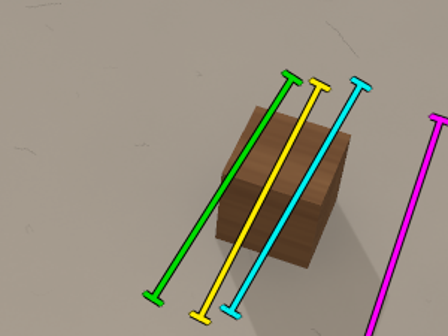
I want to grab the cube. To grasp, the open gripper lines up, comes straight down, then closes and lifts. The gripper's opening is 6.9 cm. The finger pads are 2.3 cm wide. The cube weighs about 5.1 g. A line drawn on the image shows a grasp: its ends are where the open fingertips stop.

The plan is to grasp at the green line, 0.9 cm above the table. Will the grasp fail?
No
